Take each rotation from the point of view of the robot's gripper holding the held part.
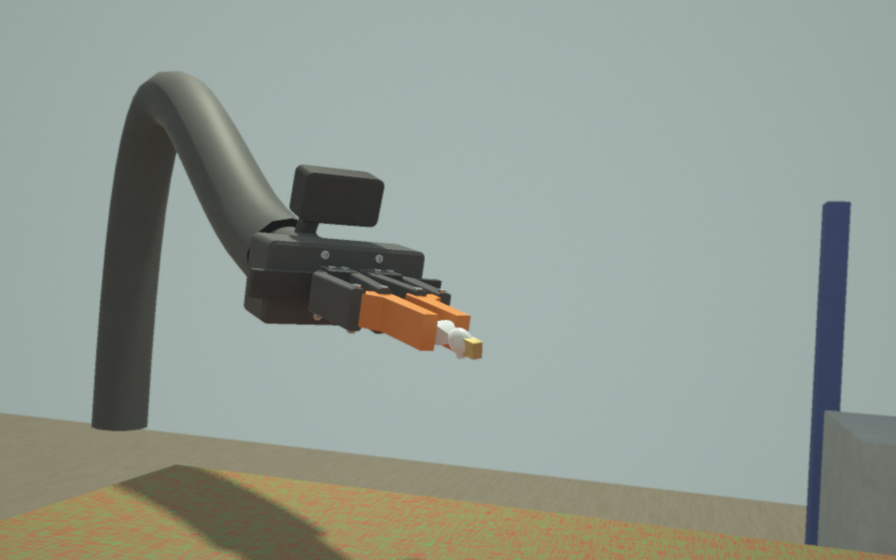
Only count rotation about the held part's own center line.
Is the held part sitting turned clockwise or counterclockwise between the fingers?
Clockwise
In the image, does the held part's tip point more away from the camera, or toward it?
Toward
